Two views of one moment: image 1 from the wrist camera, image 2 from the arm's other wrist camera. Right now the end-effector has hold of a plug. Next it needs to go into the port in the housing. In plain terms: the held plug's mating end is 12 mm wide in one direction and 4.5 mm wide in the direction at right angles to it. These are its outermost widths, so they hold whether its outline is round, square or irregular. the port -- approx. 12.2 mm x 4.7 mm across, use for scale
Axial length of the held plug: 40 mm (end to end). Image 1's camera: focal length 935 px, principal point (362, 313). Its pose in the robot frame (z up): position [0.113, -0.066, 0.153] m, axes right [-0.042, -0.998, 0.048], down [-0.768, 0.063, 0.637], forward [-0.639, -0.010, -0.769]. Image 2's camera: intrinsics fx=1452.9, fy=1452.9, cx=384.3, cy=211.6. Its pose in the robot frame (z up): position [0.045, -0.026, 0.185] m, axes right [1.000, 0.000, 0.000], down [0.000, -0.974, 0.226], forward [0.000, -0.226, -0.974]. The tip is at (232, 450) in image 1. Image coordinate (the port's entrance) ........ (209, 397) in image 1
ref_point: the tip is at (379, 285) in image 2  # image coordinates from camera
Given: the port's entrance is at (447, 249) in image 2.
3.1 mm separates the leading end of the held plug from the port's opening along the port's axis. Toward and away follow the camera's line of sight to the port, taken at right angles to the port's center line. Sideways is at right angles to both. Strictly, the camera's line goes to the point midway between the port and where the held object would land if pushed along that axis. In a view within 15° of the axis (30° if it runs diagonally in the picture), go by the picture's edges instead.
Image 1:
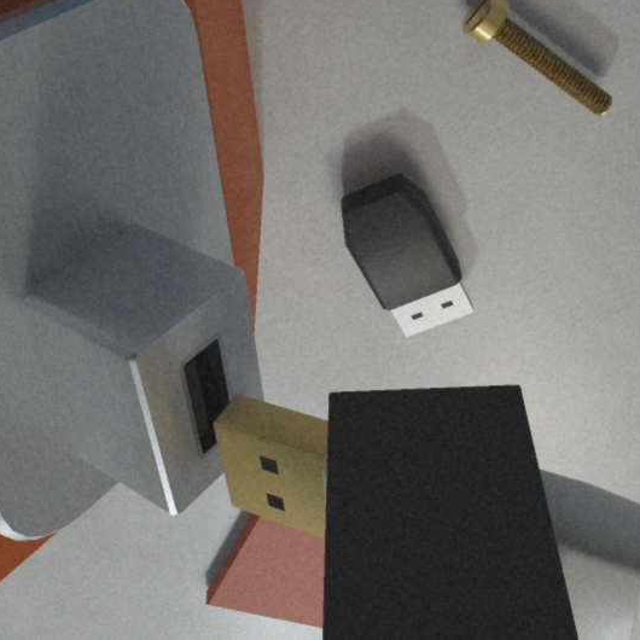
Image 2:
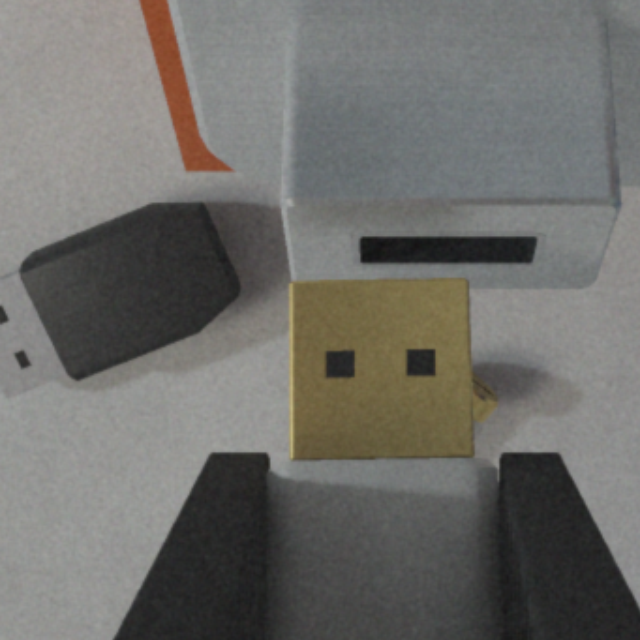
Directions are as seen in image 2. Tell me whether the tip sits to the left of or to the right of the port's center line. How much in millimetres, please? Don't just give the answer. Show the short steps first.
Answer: Tip at (379, 285), port at (447, 249)
Gap along the axis ≈ 3.1 mm
Pushed straight in, it lands at (379, 243)
Its miss has a component of 68.1 px left
Scale that way ≈ 14.44 px/mm
Offset = 68.1 / 14.44 = 4.7 mm
Final answer: 4.7 mm left
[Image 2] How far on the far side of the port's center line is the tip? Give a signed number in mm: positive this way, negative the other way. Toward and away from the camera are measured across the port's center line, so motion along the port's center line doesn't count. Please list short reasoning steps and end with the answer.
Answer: Image 2: tip at (379, 285), port at (447, 249)
Image 1: tip at (232, 450), port at (209, 397)
Let g be the gap along the axis, d the offset away from image 2's camera, and s the offset to the right in image 2
s ≈ -4.7 mm
In image 2 it looks 2.3 mm out along the axis: 0.91 g + 0.41 d + 0.01 s = 2.3
In image 1 it looks 3.5 mm across the axis (down is positive): -0.85 d - 0.53 s = 3.5
Solving: g = 3.1 mm, d = -1.2 mm
Final answer: -1.2
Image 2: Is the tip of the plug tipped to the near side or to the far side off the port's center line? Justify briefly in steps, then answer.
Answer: If it were straight, the plug would be seen about 67° from end-on
It's seen about 78° from end-on
Its rear end leans 78 - 67 = 11° to the far side, so its tip points to the near side
Final answer: Near side
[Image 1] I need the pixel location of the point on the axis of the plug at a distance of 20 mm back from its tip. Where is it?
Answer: (422, 512)
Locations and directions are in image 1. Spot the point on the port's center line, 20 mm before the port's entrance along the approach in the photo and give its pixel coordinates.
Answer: (378, 487)
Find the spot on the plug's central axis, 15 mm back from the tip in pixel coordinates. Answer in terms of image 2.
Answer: (383, 509)
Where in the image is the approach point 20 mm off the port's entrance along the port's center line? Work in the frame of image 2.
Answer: (453, 537)
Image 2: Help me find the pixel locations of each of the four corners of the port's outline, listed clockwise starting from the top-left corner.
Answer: (359, 235), (538, 235), (532, 263), (360, 263)
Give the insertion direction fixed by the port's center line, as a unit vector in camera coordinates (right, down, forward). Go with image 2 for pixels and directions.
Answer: [0.00, -0.90, 0.43]
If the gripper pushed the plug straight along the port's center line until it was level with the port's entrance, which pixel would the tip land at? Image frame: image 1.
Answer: (209, 437)
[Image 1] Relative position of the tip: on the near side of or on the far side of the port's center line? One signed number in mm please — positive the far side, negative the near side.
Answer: 3.5
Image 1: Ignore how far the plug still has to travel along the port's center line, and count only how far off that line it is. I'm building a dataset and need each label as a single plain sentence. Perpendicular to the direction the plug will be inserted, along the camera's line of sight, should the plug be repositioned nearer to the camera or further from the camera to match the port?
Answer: It should be repositioned nearer to the camera.
